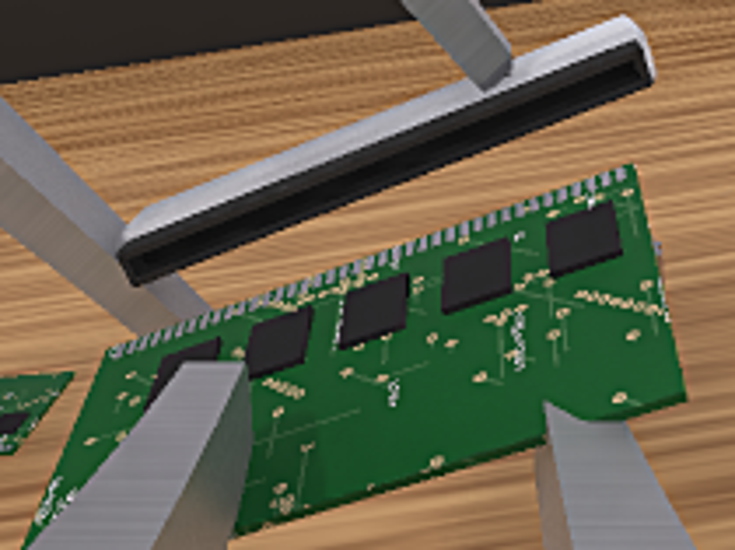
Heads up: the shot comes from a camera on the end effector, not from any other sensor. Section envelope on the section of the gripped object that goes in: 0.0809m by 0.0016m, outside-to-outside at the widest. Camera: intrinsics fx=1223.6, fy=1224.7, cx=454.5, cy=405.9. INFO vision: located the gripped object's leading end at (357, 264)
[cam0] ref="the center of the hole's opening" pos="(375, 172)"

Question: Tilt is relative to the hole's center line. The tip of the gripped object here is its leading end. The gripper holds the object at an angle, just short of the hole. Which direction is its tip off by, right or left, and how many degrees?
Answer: Left, 4 degrees
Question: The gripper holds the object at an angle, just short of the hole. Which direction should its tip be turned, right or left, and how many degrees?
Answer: Right, 4 degrees
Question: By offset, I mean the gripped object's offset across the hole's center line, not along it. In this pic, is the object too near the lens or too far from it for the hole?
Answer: Too far
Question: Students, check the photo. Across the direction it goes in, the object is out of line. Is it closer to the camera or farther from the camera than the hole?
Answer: Farther
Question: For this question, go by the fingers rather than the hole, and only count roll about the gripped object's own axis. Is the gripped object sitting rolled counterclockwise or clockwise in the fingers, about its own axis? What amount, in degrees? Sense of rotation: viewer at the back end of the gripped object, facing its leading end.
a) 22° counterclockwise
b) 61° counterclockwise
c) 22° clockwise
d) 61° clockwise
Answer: a
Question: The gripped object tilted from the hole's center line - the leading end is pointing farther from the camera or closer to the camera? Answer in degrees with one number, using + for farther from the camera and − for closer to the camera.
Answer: -12
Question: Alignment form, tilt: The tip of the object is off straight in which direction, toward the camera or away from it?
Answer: The tip is off straight by 12° toward the camera.
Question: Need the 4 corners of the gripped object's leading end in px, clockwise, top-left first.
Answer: (117, 344), (620, 166), (623, 176), (123, 353)
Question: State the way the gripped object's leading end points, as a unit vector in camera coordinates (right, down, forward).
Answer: [0.02, -0.60, 0.80]
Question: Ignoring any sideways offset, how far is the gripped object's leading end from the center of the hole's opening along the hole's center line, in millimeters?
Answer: Hard to tell from nearly end-on: about 2 to 22 mm. A side view would help.
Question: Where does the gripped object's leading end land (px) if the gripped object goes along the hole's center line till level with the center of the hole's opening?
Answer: (367, 230)
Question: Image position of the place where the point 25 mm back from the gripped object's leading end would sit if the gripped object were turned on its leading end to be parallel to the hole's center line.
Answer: (339, 328)
